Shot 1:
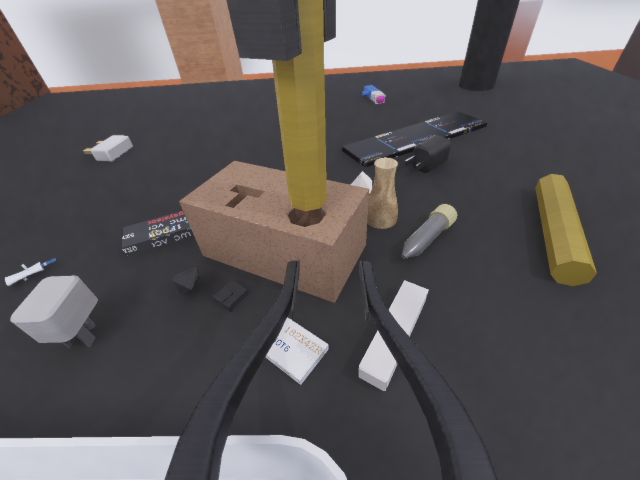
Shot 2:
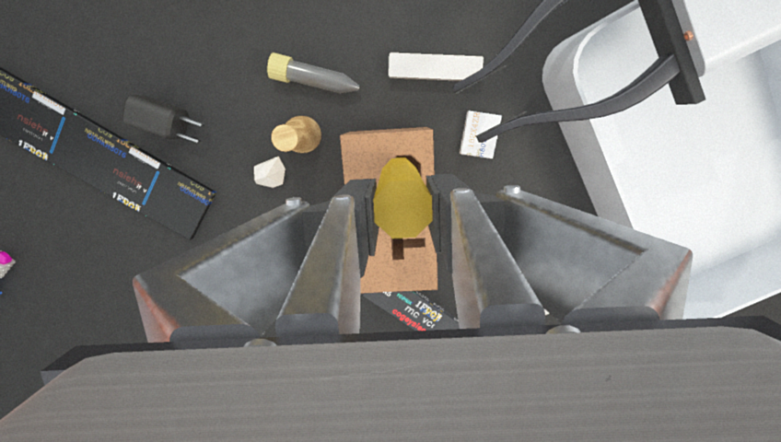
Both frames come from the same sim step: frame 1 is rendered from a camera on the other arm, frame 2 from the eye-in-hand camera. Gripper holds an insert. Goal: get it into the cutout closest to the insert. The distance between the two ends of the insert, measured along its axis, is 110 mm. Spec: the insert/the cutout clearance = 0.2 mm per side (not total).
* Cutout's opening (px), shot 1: (306, 213)
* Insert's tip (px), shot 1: (307, 199)
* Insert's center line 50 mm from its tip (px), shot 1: (301, 117)
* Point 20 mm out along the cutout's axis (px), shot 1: (303, 186)
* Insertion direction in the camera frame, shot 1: [0.05, 0.74, 0.67]
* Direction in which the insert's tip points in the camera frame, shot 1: [0.03, 0.72, 0.69]
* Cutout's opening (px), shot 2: (404, 171)
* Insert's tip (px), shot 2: (399, 174)
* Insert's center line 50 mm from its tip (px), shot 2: (400, 186)
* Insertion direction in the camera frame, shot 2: [0.02, -0.27, 0.96]
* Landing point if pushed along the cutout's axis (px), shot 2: (398, 172)
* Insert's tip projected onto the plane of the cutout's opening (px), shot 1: (308, 210)

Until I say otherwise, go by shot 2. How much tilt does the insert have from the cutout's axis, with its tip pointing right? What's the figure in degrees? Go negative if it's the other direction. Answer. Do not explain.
-0.6

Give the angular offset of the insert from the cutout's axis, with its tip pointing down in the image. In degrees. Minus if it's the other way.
2.0

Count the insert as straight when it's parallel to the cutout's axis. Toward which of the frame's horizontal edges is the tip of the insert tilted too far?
Toward the bottom edge
